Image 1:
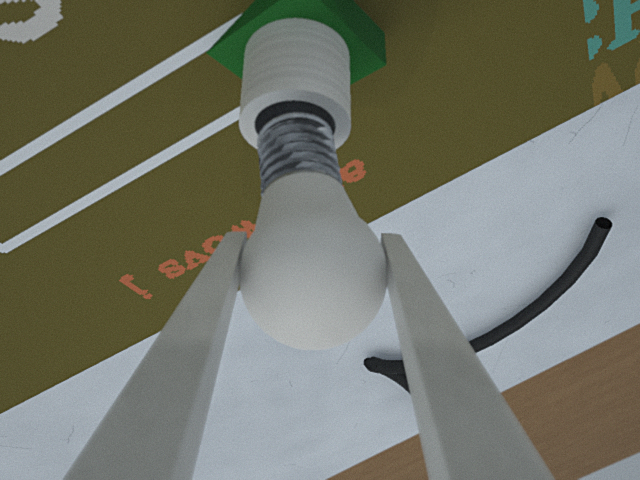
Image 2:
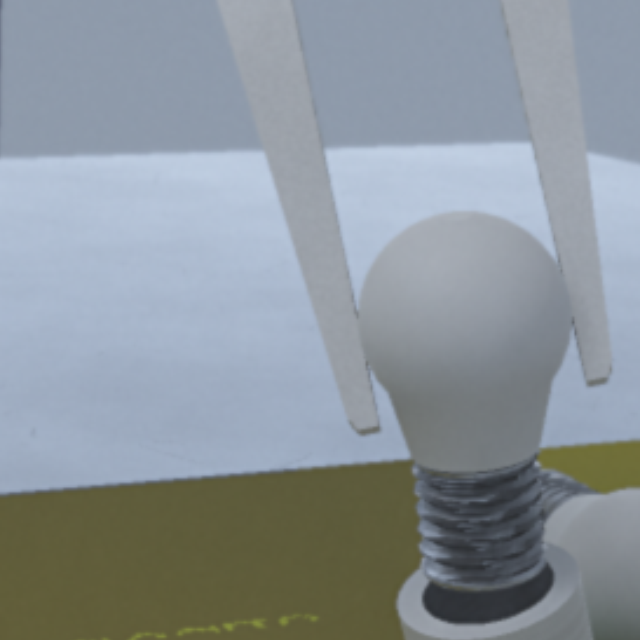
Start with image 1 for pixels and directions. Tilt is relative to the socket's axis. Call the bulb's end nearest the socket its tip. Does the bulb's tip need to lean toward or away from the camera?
It needs to lean toward the camera.
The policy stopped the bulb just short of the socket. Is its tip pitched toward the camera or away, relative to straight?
Its tip is pitched away from the camera.
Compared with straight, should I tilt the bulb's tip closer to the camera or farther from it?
Closer to the camera.
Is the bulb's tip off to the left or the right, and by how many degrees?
The left, 7°
